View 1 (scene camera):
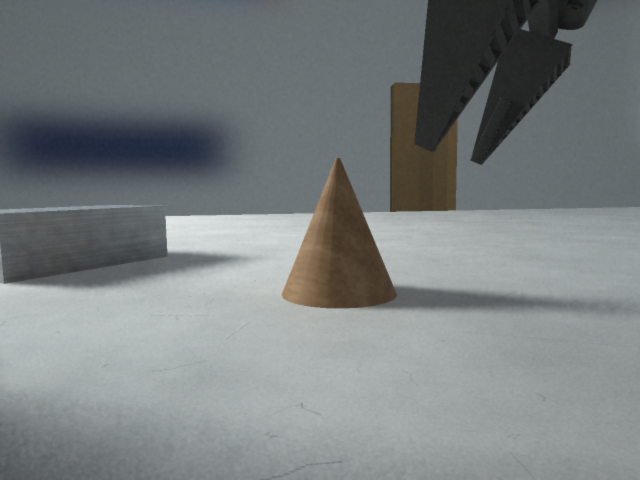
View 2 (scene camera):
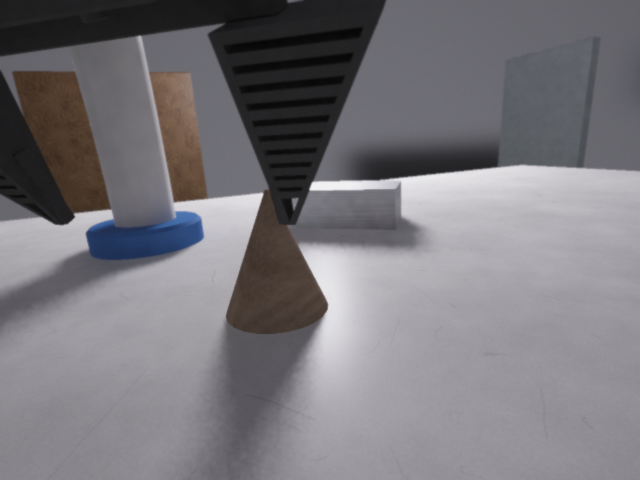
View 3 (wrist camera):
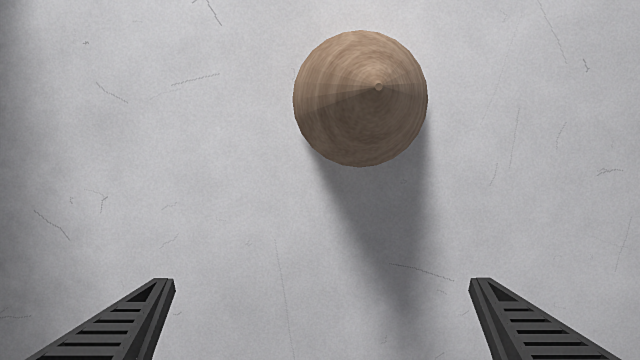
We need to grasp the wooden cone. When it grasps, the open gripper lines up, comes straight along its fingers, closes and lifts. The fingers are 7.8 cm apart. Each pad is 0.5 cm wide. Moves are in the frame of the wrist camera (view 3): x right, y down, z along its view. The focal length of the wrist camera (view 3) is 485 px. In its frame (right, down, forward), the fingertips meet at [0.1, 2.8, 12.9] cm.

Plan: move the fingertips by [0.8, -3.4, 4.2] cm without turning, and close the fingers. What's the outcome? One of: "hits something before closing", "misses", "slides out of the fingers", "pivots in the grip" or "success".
misses
